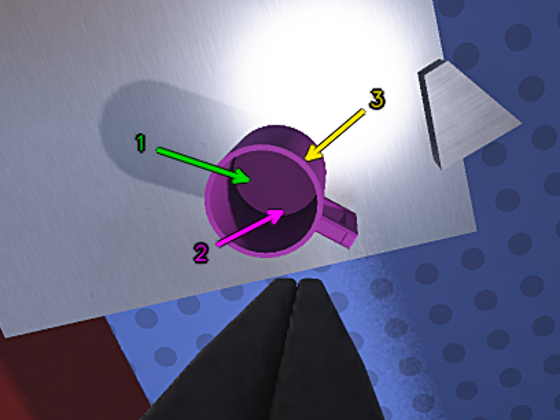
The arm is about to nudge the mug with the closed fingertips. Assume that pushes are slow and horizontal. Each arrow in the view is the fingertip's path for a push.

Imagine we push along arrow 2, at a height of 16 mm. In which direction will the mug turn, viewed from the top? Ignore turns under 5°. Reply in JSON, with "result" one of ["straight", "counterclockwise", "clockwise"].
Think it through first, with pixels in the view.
The push goes from (218, 244) to (281, 212).
In the view, it goes mostly right.
The center of mass is at (280, 187). Projected to the push's height, it's at (283, 181).
The push's line passes below the center of mass.
Pushing right, below the center of mass, turns it counterclockwise.
Answer: {"result": "counterclockwise"}
